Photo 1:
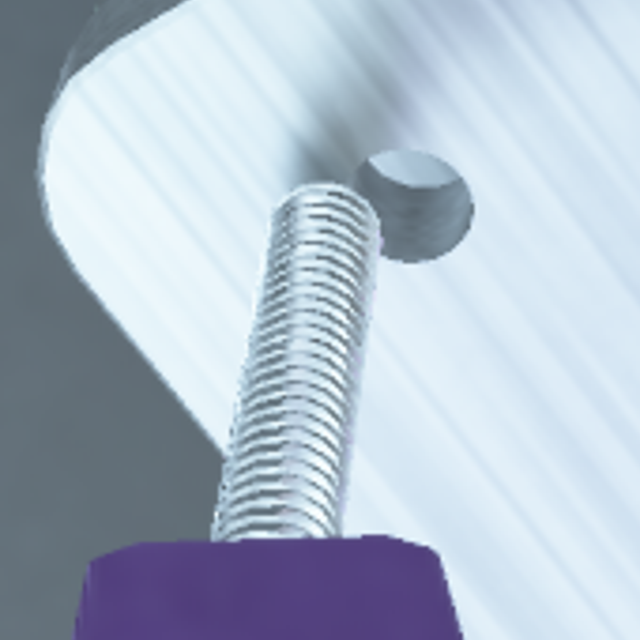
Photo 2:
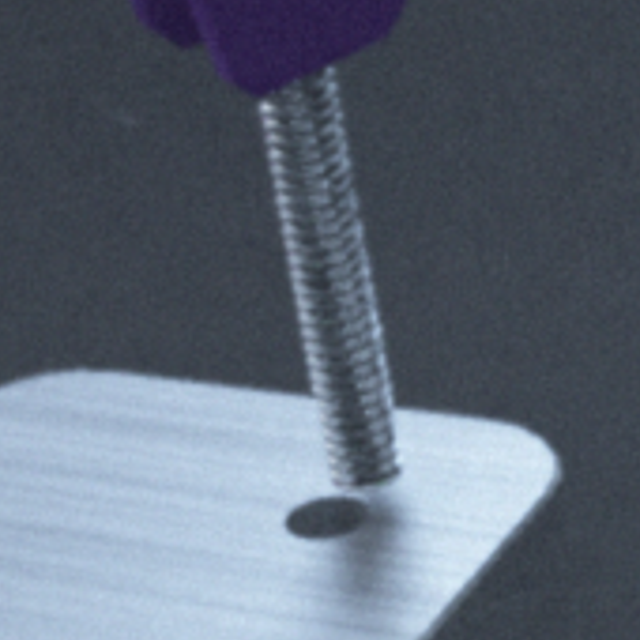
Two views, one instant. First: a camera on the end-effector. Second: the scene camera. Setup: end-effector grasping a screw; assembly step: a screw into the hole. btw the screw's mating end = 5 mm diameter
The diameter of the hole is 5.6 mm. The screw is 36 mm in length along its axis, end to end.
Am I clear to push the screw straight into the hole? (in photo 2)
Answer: No. Move the screw 3.0 mm left and 1.6 mm to the near side. Then guide it straight in.
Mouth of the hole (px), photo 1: (407, 206)
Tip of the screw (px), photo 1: (325, 228)
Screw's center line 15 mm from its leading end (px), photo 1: (294, 424)
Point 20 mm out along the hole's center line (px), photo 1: (361, 470)
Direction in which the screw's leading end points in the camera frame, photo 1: [0.12, -0.44, 0.89]
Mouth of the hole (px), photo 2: (327, 517)
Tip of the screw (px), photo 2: (367, 476)
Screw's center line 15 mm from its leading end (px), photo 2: (330, 272)
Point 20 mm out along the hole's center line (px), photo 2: (282, 241)
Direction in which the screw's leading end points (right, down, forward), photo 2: [0.13, 0.90, 0.42]
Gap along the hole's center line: 1.7 mm
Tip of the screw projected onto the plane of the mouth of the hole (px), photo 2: (370, 498)
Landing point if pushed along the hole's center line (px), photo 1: (329, 209)

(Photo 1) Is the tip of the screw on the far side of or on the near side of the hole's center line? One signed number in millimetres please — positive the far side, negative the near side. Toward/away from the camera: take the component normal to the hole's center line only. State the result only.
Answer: 0.9

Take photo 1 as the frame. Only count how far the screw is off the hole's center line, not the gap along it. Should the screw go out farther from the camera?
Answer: No
